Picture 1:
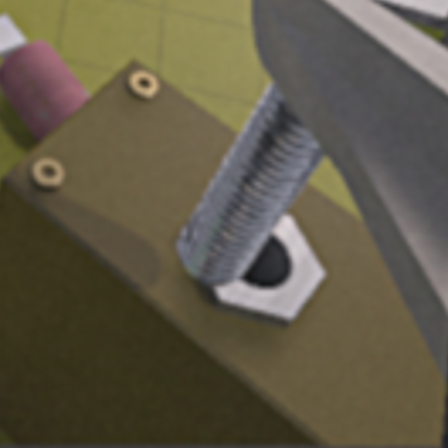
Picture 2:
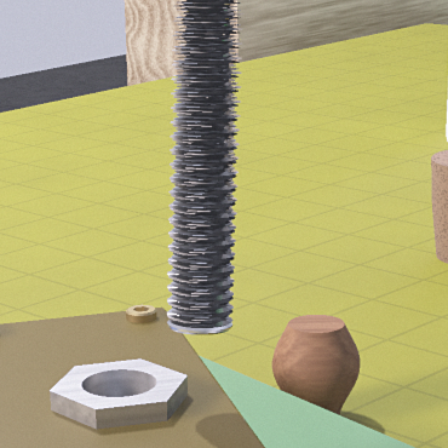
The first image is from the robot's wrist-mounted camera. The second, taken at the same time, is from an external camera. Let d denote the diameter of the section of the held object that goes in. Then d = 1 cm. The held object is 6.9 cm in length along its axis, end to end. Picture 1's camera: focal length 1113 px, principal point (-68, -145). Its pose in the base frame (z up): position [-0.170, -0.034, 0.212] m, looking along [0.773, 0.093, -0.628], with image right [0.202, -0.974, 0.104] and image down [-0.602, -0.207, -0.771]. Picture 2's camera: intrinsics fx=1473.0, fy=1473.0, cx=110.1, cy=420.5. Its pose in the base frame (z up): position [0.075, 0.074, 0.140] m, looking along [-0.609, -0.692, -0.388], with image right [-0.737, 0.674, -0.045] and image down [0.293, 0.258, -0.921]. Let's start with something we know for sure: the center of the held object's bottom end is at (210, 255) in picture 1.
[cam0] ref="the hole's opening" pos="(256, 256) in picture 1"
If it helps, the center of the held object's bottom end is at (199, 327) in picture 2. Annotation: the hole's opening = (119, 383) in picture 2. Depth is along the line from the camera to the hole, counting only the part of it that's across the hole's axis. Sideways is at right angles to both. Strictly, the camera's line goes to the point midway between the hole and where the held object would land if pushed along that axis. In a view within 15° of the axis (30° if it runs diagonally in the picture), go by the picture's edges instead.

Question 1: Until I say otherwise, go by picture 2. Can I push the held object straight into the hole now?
No. Swing the held object's top 3° to the left and 5° nearer to the camera, pivoting on its tip. Shift the held object 12.3 mm to the left and 1.4 mm further from the camera. Then push it straight in.
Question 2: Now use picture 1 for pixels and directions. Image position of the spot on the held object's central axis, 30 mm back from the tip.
(277, 151)
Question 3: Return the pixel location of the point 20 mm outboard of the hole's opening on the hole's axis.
(295, 182)
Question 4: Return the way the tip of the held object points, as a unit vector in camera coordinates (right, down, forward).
[-0.11, 0.70, 0.70]
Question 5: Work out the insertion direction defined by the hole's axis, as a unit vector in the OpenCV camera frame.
[-0.10, 0.77, 0.63]
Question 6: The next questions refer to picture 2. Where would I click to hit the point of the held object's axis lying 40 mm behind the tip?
(207, 48)
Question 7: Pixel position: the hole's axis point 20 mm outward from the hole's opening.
(113, 255)
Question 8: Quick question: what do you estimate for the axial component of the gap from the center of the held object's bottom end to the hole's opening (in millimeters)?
8.9 mm
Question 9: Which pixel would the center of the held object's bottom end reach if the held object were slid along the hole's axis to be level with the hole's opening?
(201, 383)
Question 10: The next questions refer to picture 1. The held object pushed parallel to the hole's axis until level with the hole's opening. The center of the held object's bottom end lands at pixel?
(195, 286)
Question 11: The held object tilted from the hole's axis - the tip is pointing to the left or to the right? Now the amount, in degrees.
Left, 4°
